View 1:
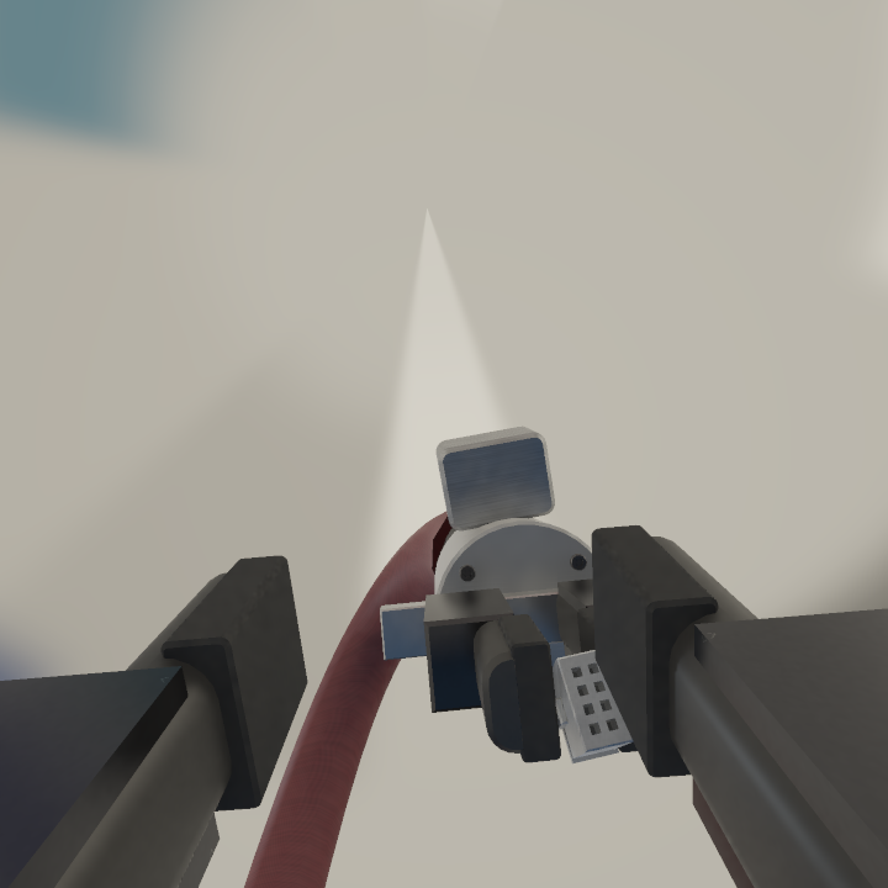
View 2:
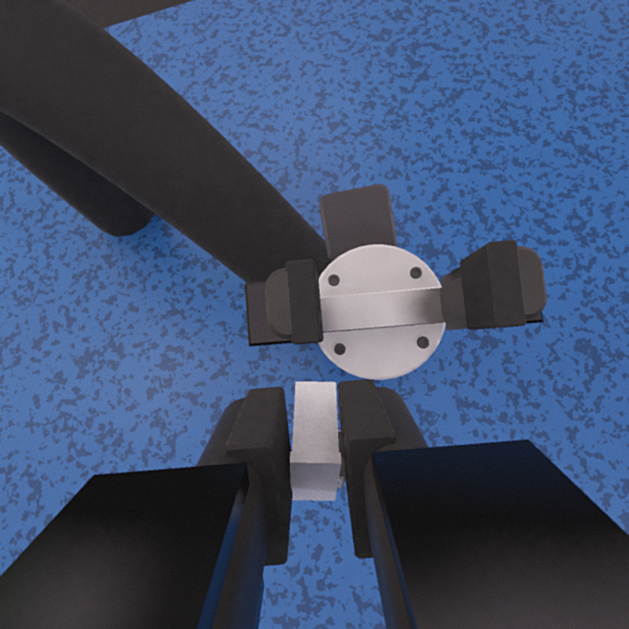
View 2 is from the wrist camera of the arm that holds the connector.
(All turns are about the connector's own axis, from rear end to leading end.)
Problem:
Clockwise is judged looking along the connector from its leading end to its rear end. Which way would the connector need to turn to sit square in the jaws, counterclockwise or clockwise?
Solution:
Clockwise

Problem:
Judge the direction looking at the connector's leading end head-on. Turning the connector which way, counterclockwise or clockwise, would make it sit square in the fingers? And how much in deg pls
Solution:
Clockwise, 6°

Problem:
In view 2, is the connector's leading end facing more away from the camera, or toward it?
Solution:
Away

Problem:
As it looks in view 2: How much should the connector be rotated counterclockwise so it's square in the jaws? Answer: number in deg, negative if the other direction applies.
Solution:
6
